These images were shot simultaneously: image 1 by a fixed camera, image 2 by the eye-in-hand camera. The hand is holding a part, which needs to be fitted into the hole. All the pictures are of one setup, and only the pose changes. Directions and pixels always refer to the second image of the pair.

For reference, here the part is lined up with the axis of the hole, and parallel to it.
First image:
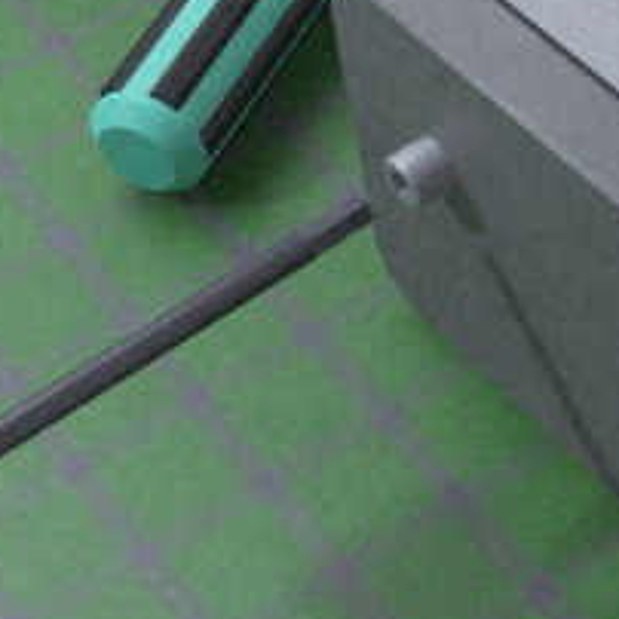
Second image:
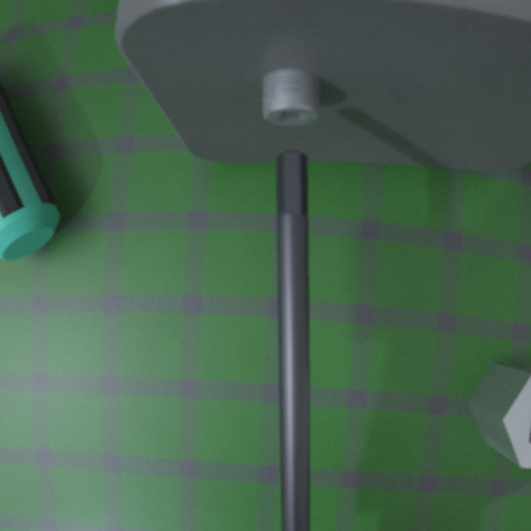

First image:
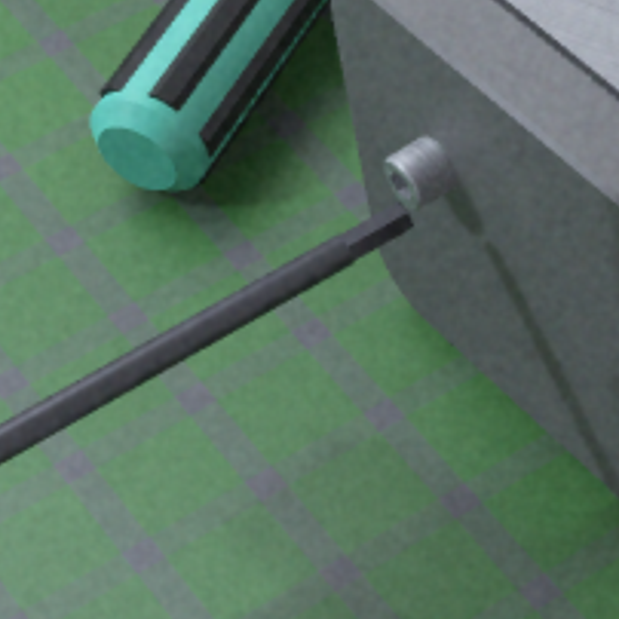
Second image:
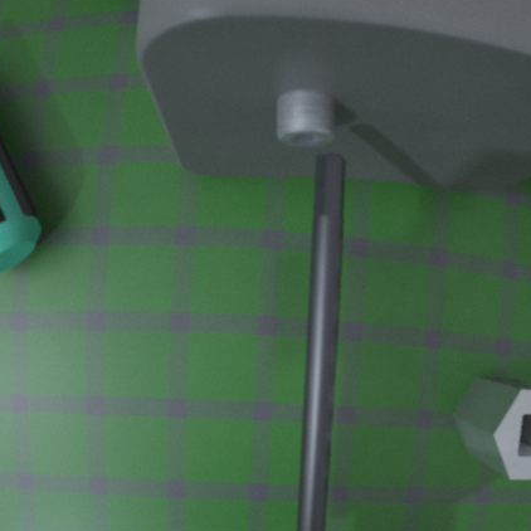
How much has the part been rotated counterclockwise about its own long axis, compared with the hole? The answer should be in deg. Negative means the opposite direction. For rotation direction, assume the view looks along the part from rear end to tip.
-5.9
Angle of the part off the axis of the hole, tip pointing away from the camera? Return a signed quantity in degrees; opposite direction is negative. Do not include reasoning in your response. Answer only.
0.7
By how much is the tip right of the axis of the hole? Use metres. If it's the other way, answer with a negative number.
0.004
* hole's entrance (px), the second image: x=306, y=139
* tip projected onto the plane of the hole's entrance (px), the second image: x=330, y=143

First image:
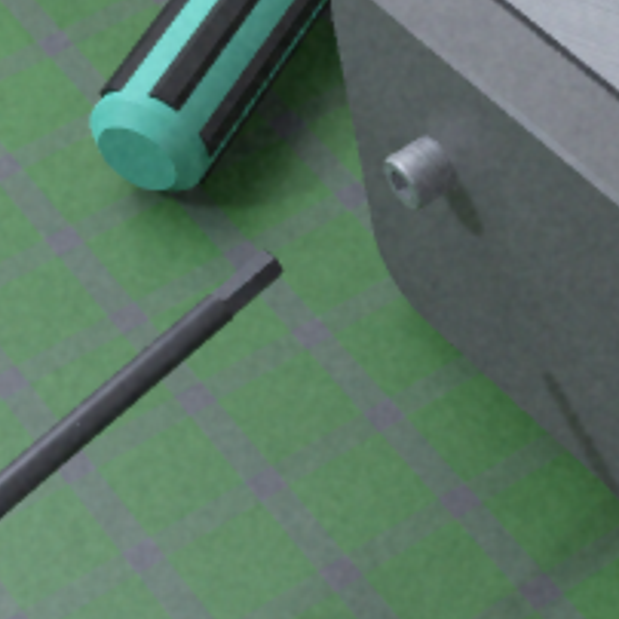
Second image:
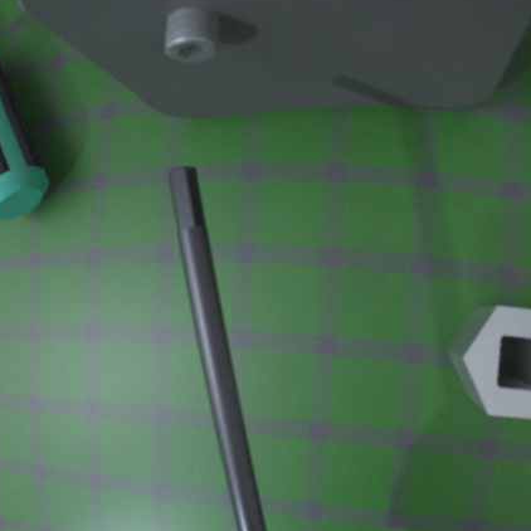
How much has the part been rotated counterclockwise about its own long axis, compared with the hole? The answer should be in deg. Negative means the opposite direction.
-0.4
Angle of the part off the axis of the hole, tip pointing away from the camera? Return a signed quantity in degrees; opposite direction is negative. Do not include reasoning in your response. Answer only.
2.8
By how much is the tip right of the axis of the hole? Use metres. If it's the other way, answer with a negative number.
-0.001
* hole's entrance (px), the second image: x=191, y=51
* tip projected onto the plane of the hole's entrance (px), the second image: x=185, y=56

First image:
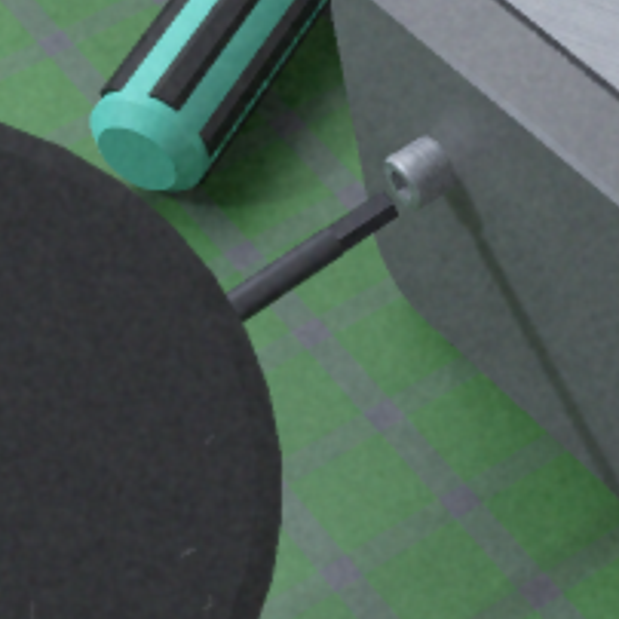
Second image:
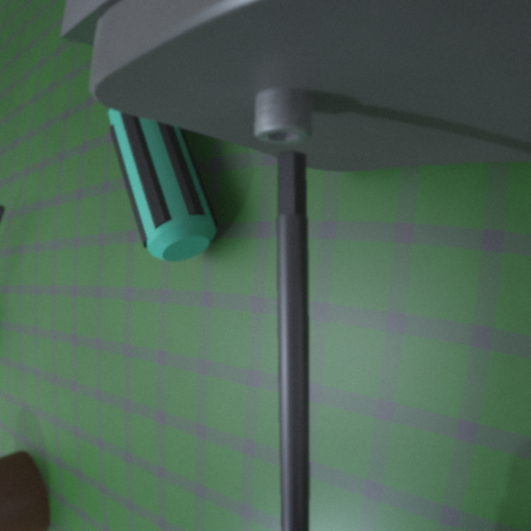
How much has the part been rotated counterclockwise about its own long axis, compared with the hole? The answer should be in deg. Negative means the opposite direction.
-15.0
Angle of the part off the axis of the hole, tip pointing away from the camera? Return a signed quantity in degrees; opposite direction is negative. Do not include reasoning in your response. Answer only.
1.6
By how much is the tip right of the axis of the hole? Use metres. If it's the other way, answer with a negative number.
0.001
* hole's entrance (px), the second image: x=283, y=136
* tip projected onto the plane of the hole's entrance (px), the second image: x=291, y=138

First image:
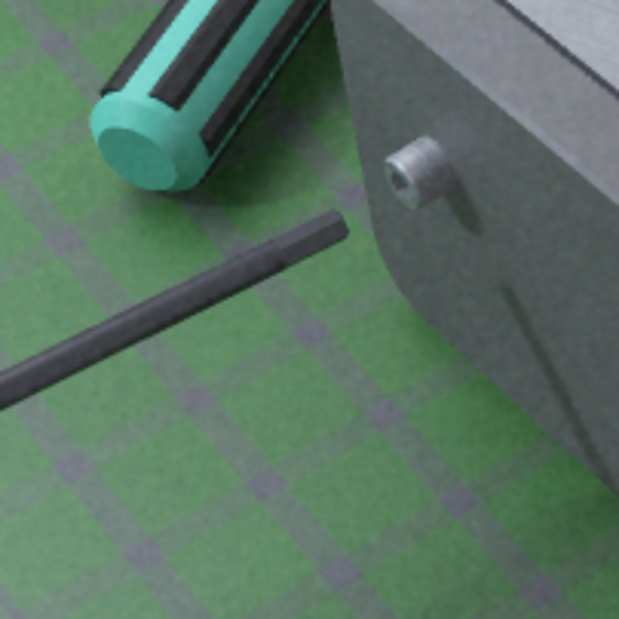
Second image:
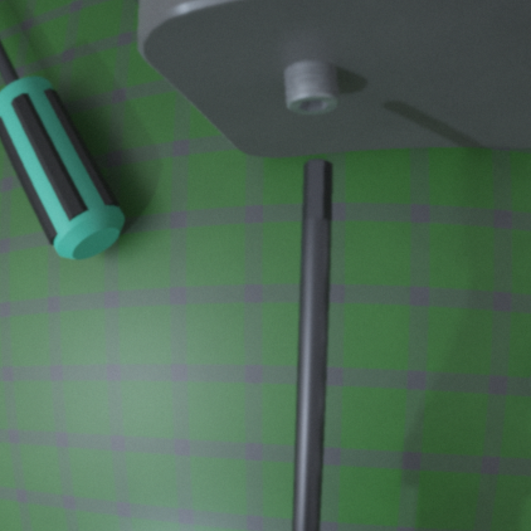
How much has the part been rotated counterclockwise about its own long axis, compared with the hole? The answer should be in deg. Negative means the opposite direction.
0.5
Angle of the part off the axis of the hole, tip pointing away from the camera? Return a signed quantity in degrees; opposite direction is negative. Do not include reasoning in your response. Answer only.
2.0
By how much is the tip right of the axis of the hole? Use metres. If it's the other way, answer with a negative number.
0.000
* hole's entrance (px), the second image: x=313, y=105
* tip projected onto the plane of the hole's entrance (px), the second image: x=313, y=105
